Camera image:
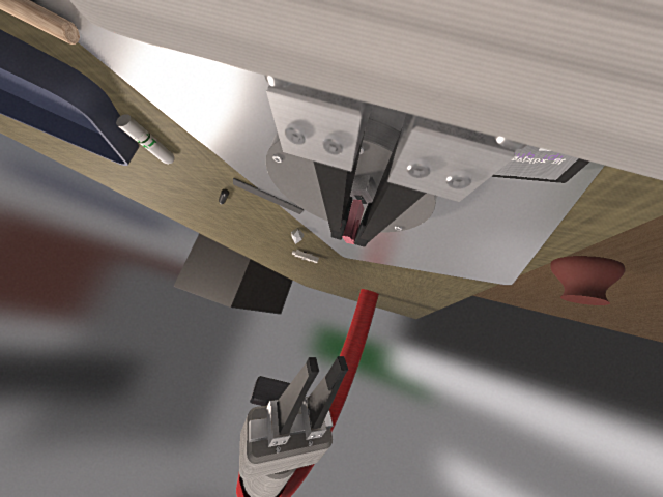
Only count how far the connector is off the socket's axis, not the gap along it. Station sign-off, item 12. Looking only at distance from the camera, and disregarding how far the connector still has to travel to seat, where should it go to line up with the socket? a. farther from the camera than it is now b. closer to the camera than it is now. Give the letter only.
a
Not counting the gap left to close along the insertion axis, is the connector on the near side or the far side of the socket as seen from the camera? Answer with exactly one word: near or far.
near
